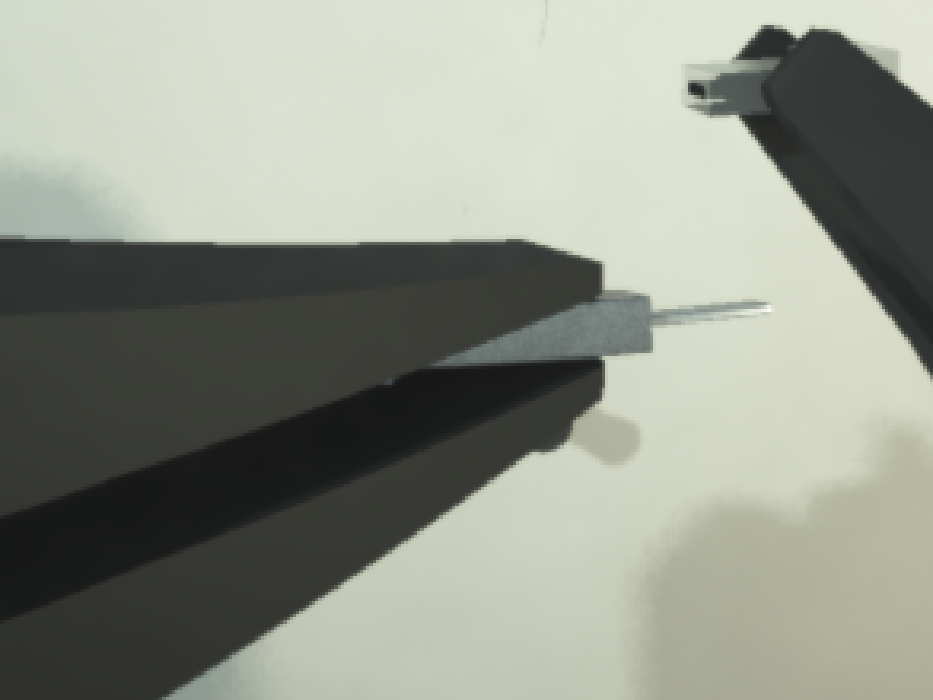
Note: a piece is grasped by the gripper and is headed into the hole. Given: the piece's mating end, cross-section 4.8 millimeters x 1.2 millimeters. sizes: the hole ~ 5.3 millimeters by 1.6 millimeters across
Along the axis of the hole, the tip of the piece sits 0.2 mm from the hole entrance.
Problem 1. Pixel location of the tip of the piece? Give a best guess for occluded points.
[761, 307]
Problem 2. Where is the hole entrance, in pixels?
[696, 89]
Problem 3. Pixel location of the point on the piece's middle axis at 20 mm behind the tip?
[575, 324]
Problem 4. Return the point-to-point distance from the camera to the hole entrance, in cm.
13.5 cm
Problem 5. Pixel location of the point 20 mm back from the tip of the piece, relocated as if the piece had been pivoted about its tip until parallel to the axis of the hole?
[576, 331]
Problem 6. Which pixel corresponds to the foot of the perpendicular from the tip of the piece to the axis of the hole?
[694, 90]
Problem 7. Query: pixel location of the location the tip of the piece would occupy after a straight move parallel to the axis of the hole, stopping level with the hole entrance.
[762, 306]
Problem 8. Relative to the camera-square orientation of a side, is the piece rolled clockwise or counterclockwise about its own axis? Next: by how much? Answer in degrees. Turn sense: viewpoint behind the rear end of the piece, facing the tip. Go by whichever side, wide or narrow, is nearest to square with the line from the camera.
Can't tell exactly from this view: probably between 35° clockwise and 1° clockwise. I'd look again from closer, or from another side.
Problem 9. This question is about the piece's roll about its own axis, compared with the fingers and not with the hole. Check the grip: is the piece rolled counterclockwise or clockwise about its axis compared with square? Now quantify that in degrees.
Unclear from this view: somewhere between 10° clockwise and 23° counterclockwise. I'd look again from closer, or from another side.
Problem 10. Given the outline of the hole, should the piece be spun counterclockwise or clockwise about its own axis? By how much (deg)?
Hard to tell from this view: probably between 42° clockwise and 9° clockwise. I'd look again from closer, or from another side.
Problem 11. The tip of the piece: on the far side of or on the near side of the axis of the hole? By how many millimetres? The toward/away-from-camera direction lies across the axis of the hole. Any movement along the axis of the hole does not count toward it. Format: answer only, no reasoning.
Near side, 12.3 mm
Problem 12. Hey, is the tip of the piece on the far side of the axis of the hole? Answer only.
No
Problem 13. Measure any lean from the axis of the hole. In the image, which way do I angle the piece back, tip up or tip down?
Tip up
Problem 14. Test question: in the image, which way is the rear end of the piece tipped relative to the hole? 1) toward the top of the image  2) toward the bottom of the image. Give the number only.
1
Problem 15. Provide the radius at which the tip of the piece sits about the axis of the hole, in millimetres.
27.5 mm
